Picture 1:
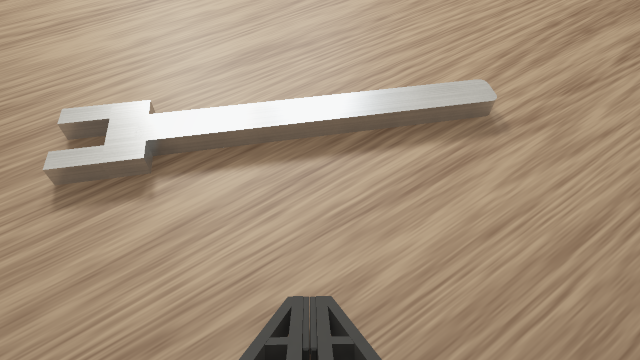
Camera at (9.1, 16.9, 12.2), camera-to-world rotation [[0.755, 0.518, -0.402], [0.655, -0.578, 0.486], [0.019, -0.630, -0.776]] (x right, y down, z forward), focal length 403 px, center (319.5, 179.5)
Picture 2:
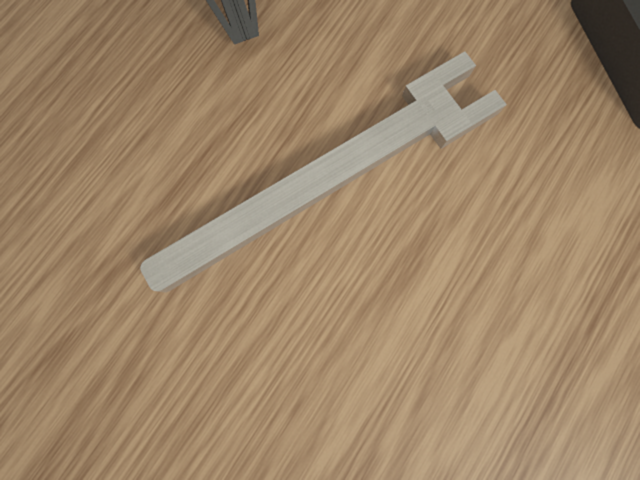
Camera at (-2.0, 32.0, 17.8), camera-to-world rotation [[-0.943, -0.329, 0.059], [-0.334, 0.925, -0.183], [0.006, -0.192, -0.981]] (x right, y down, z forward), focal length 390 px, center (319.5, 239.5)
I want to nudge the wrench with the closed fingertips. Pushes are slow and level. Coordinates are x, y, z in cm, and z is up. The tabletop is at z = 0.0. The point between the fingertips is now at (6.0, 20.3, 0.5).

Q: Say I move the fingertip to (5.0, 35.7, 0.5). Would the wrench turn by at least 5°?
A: Yes.

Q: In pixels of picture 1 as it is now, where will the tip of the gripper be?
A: (502, 65)

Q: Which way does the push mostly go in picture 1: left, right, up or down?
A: up

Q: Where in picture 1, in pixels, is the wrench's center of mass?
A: (268, 121)
